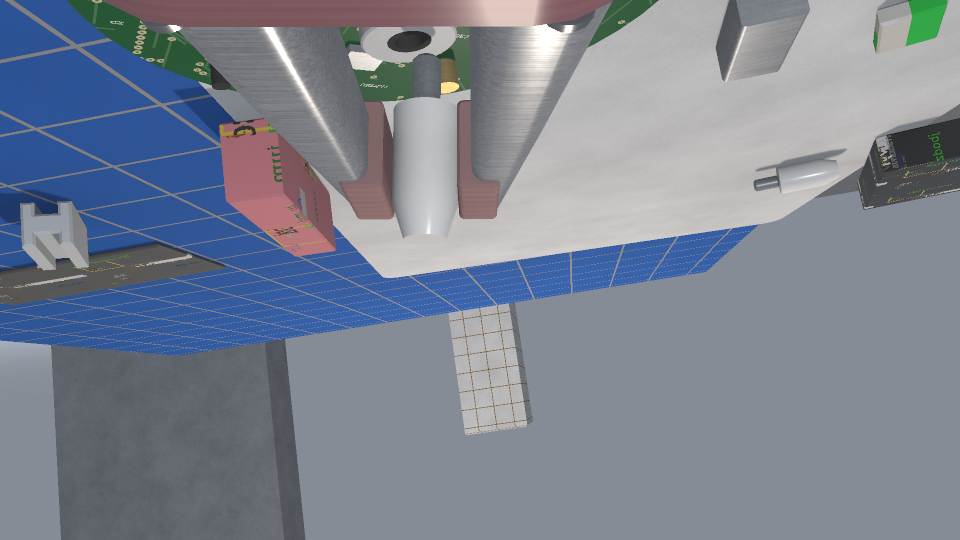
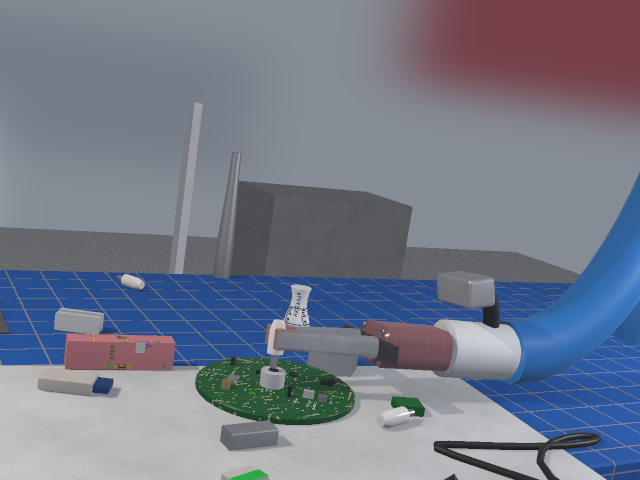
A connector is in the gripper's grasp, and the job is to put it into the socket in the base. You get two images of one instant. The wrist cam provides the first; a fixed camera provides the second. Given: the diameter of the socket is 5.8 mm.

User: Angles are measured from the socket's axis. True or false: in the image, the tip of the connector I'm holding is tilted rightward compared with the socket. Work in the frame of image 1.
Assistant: True
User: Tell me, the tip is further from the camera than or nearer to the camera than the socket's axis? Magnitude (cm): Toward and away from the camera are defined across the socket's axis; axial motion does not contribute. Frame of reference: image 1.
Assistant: 0.19 cm further
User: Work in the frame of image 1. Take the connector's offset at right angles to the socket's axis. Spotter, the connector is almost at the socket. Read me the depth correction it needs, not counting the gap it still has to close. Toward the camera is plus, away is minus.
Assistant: +1.9 mm
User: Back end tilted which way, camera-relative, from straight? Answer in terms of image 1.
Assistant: Toward the camera.
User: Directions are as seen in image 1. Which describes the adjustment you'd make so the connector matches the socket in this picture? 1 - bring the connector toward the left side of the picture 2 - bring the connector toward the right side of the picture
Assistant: 1
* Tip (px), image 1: [426, 57]
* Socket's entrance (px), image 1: [409, 41]
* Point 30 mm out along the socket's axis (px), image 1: [430, 191]
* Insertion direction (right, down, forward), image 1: [-0.14, -0.98, 0.17]
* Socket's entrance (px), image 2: [273, 370]
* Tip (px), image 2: [273, 367]
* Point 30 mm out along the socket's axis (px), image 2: [279, 332]
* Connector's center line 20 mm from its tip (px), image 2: [276, 341]
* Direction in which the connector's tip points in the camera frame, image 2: [-0.13, 0.99, 0.03]
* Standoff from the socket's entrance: 0.28 cm
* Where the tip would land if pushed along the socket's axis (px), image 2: [272, 371]
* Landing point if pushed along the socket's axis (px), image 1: [424, 44]
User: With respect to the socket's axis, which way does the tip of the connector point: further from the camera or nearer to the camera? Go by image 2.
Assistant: Nearer
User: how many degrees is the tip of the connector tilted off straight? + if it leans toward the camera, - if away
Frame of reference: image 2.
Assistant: +8°
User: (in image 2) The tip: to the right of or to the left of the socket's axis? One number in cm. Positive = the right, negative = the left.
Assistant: -0.08
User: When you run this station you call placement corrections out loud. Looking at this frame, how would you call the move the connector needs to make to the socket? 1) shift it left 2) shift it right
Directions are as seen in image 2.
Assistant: 2
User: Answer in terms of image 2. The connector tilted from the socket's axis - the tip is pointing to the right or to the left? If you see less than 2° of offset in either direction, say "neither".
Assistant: neither
